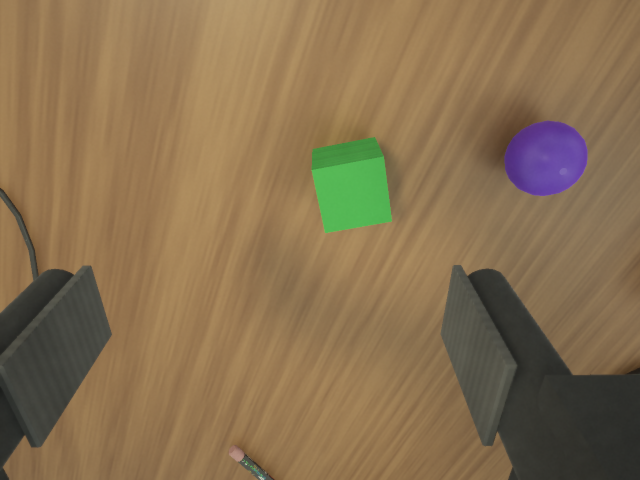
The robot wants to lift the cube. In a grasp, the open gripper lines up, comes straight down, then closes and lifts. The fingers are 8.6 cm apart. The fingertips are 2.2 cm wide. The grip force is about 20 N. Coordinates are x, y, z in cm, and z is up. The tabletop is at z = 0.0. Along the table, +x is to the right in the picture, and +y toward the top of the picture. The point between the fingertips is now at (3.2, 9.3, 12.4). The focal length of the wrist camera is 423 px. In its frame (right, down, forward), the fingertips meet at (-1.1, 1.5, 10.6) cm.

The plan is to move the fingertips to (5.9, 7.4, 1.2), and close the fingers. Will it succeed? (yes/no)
yes
